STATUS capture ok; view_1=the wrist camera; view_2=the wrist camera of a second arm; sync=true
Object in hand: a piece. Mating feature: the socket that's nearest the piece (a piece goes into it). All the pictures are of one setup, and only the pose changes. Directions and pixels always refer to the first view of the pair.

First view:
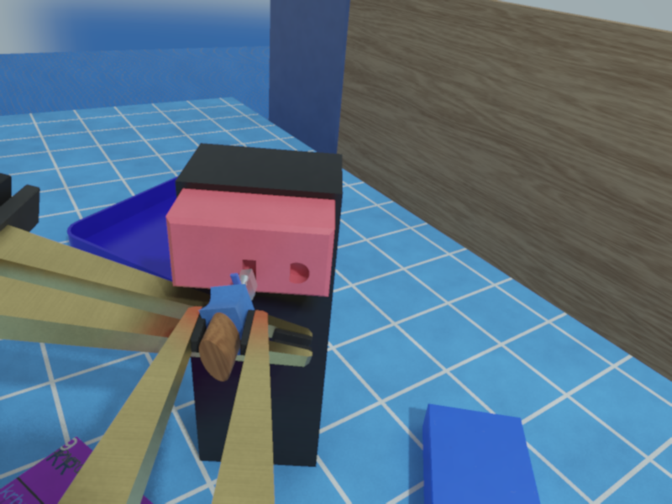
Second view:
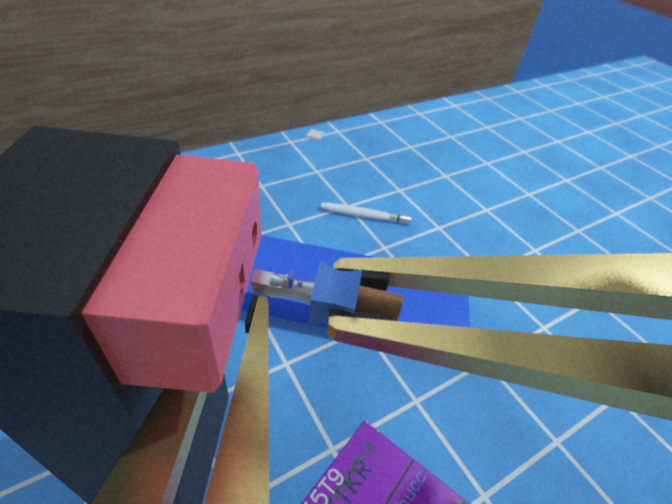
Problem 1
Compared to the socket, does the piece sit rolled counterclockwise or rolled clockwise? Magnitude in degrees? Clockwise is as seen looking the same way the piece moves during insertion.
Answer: counterclockwise, 16 deg

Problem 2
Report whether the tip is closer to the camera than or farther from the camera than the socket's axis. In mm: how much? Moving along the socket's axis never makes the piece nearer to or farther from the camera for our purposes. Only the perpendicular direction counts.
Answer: farther, 0.9 mm

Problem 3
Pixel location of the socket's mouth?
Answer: (249, 269)

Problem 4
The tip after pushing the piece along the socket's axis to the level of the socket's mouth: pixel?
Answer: (251, 272)

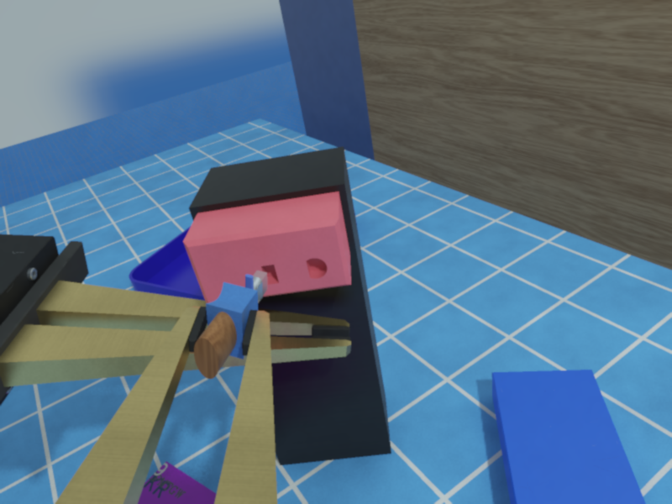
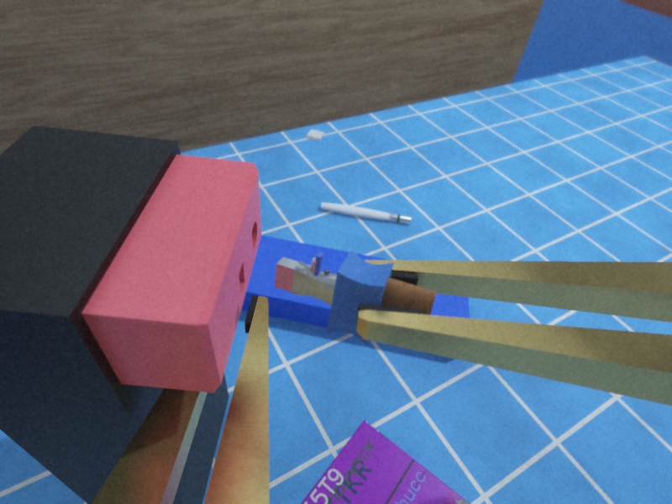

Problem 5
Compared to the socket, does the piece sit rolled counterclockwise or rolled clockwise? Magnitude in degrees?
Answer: clockwise, 14 deg

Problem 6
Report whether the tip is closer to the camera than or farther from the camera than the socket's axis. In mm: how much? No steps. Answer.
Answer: closer, 4.2 mm

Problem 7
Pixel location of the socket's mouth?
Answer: (270, 274)

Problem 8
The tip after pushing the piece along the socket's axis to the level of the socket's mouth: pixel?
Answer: (265, 264)
